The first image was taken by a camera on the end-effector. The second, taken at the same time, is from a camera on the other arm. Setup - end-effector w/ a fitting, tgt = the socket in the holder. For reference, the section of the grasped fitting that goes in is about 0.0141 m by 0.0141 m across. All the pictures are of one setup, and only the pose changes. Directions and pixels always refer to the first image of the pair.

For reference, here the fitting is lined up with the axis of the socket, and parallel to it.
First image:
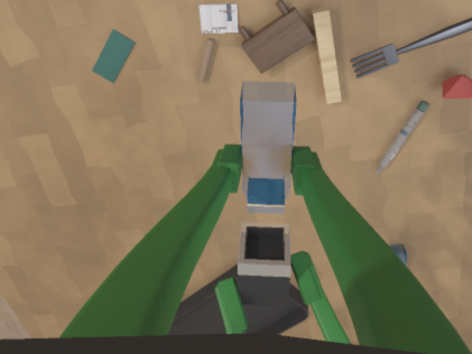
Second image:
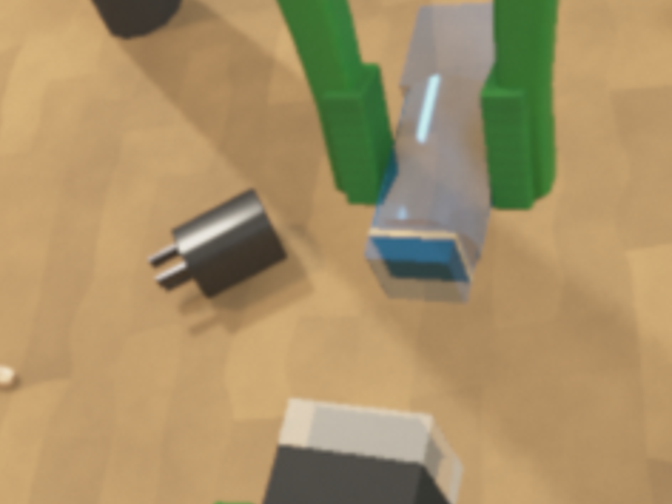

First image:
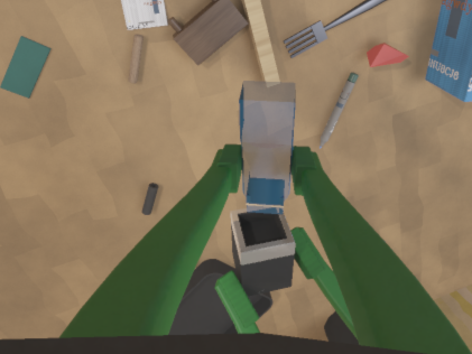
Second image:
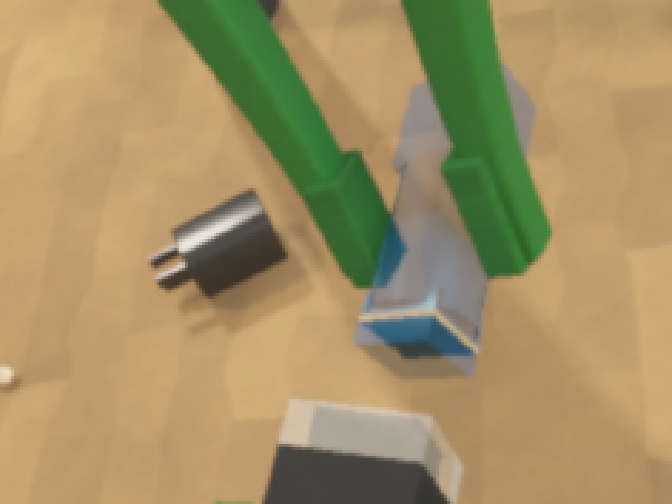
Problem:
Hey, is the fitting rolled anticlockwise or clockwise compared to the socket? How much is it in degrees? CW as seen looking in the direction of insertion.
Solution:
Clockwise, 18°
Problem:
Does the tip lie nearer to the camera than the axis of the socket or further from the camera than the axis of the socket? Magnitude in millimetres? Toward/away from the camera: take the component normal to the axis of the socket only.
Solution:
Further, 2 mm
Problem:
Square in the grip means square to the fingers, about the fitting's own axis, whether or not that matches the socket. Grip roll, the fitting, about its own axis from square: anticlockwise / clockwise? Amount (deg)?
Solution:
Clockwise, 3°
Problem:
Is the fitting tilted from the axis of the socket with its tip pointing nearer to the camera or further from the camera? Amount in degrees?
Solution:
0°
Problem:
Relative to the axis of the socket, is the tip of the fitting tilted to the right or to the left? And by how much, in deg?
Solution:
0°
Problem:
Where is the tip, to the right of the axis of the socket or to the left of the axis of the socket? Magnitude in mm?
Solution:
Right, 2 mm
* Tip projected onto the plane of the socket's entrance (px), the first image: (265, 222)
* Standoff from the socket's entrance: 13 mm

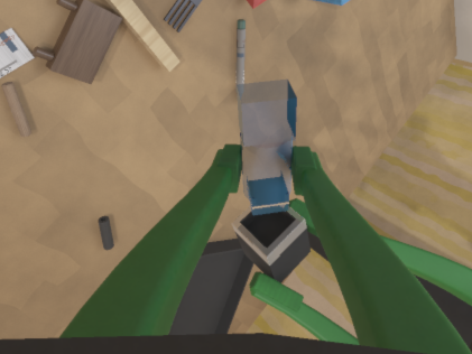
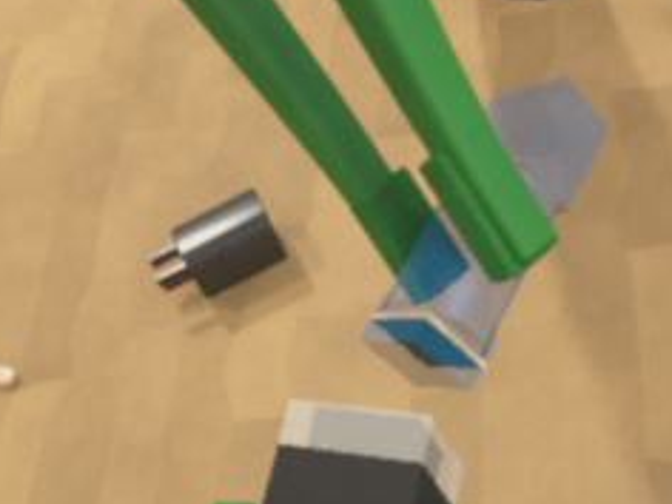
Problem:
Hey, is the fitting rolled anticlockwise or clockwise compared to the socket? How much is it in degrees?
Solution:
Clockwise, 32°
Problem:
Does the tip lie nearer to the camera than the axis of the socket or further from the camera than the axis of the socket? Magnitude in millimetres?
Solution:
Further, 2 mm
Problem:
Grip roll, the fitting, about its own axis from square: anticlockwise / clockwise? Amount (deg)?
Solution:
Anticlockwise, 12°
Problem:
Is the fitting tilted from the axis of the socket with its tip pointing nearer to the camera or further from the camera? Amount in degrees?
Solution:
Nearer, 9°
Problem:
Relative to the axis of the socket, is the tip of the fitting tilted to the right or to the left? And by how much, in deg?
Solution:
Left, 11°
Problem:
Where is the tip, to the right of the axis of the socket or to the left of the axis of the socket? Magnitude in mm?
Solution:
Right, 2 mm
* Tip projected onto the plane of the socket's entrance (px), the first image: (271, 215)
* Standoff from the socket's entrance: 12 mm
